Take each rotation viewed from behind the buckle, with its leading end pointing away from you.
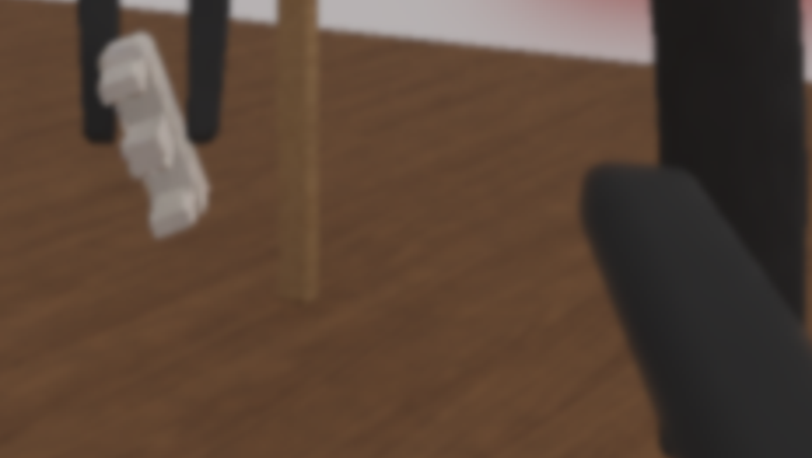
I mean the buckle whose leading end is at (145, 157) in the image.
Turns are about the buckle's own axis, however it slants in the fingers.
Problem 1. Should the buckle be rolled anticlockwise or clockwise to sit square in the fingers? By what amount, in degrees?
20° anticlockwise
